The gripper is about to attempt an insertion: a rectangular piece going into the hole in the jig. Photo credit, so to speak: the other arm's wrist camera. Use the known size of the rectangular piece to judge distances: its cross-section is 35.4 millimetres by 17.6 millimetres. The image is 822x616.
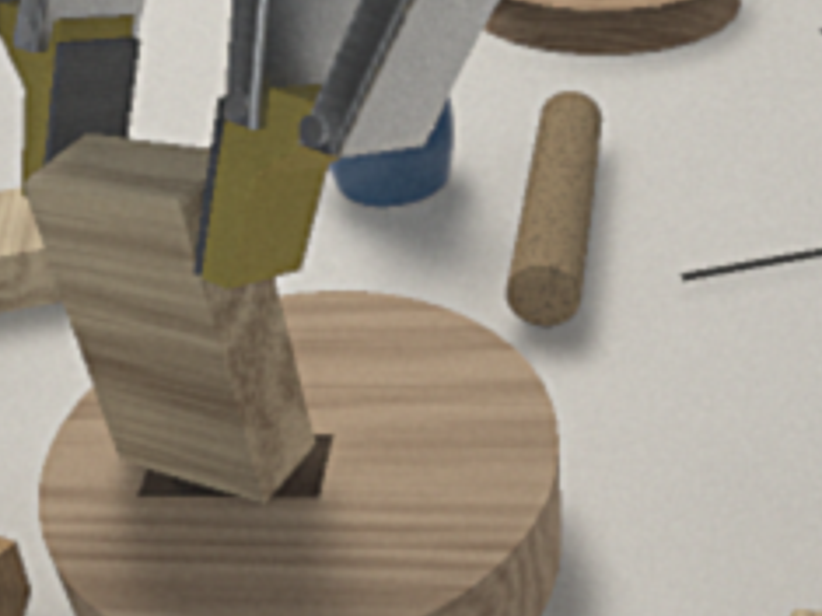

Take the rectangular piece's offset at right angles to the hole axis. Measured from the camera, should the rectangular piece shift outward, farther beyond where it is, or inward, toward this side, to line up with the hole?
Inward

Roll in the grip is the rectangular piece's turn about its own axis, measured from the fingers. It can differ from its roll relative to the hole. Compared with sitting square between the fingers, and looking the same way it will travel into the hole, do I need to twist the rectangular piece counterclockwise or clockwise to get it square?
clockwise

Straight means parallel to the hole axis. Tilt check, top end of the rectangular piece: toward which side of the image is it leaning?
Left

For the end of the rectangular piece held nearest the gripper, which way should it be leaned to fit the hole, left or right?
right

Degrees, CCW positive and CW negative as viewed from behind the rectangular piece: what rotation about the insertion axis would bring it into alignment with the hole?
22.6°

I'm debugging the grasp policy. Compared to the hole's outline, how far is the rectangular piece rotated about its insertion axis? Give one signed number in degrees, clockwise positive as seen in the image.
22.6°

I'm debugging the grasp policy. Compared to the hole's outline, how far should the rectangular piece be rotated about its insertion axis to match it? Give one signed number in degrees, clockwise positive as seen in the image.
-22.6°

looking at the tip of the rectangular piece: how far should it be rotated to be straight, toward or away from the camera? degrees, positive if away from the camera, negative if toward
+2.8°

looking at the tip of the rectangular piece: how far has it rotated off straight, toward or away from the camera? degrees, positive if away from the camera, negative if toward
-2.8°

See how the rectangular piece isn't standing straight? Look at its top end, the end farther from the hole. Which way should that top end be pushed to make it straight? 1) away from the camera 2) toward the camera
2

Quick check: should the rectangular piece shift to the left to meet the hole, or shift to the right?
It should shift to the right.
